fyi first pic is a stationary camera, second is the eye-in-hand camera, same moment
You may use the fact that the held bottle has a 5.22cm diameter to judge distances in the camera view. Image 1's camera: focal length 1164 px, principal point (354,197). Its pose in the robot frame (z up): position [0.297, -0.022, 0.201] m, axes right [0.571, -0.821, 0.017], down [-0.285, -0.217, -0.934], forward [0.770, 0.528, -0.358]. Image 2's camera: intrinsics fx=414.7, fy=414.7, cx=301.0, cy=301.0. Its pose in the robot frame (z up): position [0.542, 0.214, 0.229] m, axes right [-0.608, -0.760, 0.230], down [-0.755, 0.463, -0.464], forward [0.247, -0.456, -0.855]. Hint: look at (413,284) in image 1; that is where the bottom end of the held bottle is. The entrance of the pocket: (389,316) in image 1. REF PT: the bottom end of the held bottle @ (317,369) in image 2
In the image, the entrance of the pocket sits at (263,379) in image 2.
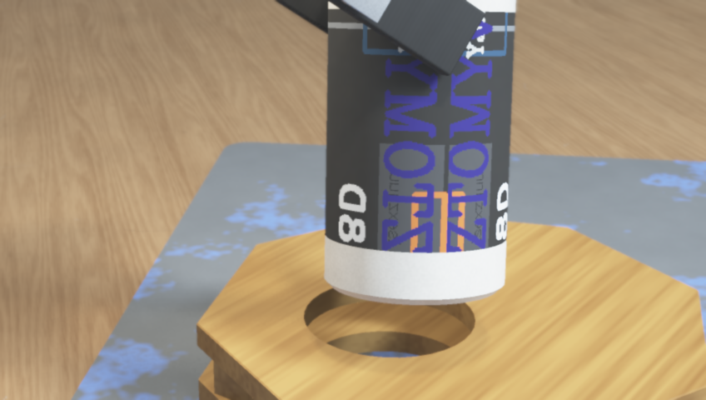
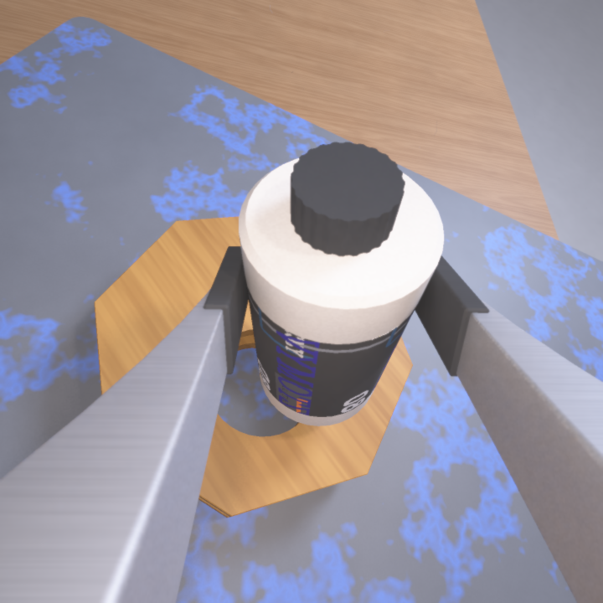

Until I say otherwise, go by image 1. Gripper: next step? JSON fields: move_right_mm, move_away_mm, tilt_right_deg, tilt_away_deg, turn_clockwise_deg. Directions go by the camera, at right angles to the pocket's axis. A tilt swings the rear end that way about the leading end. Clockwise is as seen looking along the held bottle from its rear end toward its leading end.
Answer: {"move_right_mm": -7.1, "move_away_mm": 20.4, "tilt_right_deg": 0, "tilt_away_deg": -12, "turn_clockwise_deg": 0}
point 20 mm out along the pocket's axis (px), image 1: (391,257)
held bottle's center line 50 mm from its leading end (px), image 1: (418,112)
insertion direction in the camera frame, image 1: [-0.02, 0.93, 0.36]
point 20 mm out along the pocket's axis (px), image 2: (270,365)
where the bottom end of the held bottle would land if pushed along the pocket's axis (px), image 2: (306,382)
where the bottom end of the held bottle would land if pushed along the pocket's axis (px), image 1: (411,348)
